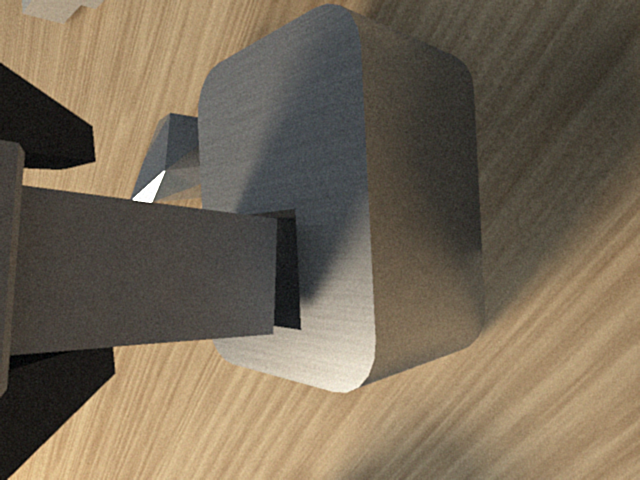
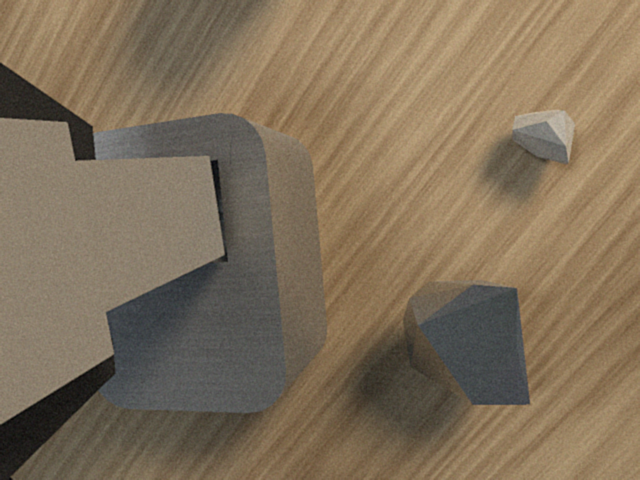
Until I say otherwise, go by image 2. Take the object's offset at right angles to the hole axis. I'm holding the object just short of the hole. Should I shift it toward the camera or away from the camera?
I should shift it away from the camera.
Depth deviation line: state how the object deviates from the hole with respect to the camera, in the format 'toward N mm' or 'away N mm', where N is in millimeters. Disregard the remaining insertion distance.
toward 1.6 mm
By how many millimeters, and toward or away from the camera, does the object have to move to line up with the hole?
1.6 mm away from the camera.
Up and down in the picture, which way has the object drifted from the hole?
Up
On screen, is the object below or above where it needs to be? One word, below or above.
above
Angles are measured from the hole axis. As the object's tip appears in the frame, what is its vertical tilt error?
Tip tilted up
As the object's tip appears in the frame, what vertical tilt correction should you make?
Tip tilted down
